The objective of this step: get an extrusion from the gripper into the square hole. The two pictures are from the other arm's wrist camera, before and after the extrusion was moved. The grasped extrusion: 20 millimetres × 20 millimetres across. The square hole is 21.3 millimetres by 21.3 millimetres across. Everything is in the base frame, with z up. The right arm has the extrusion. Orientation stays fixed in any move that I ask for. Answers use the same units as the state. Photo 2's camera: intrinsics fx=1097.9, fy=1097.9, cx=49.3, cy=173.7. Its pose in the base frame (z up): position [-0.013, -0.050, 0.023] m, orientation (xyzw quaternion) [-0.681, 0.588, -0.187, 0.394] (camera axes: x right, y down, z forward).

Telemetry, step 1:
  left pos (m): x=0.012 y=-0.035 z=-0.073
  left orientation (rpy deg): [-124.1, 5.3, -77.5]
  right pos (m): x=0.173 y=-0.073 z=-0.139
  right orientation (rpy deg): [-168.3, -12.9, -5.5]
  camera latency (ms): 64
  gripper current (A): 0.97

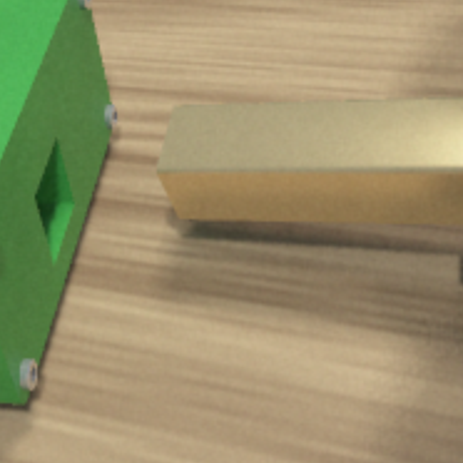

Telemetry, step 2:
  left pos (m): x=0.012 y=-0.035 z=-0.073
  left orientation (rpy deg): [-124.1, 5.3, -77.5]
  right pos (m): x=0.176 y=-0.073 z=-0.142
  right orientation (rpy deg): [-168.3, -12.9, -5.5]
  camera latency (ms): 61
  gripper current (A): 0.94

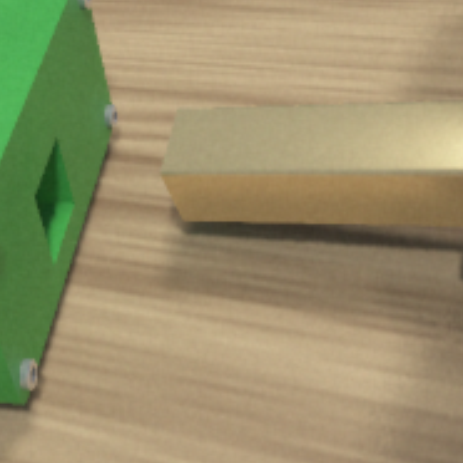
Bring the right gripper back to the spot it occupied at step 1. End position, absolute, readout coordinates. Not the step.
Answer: x=0.173 y=-0.073 z=-0.139
